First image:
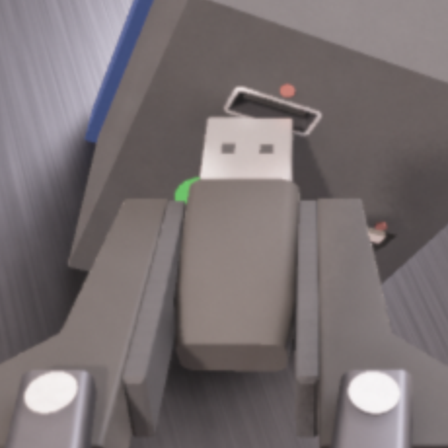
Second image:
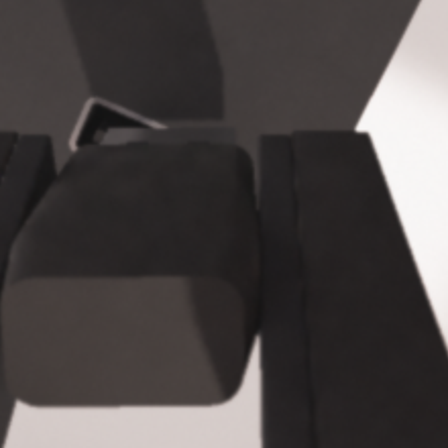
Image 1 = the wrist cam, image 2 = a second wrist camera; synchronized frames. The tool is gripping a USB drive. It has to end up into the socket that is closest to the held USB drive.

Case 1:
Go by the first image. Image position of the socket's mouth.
(273, 112)
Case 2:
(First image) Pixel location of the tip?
(250, 127)
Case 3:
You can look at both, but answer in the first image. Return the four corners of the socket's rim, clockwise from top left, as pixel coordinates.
(238, 88), (319, 114), (304, 133), (226, 109)
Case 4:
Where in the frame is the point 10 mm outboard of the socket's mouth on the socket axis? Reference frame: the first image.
(269, 167)
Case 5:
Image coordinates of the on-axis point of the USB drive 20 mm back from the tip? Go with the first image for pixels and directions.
(241, 247)
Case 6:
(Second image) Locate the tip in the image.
(173, 150)
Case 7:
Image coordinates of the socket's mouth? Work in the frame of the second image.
(143, 149)
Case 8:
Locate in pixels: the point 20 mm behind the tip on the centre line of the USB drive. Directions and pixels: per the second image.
(151, 233)
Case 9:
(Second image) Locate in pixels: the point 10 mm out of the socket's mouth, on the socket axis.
(130, 183)
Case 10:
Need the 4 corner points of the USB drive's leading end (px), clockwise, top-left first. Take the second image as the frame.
(108, 127), (237, 126), (237, 173), (109, 173)
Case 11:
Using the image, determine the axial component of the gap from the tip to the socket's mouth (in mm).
2.4 mm
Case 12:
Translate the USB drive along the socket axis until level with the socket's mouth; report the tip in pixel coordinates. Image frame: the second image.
(175, 143)
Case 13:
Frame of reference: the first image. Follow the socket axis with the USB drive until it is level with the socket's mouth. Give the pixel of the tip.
(251, 114)
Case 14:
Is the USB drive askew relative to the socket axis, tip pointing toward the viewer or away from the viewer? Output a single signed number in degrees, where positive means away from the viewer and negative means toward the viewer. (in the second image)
0
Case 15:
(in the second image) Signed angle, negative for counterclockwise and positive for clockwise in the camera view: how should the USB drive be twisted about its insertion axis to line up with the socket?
25°
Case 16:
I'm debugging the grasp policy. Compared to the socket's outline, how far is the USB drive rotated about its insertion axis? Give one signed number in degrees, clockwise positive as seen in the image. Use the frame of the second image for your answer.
-25°
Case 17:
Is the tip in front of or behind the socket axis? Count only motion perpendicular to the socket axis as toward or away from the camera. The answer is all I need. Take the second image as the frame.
In front
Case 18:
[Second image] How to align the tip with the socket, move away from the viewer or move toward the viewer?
Away
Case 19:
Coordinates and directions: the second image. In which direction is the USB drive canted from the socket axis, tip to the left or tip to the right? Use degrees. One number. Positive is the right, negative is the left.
0
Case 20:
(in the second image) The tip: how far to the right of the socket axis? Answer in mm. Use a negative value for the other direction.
2.7
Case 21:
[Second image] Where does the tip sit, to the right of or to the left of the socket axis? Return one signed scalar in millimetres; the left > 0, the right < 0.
-2.7
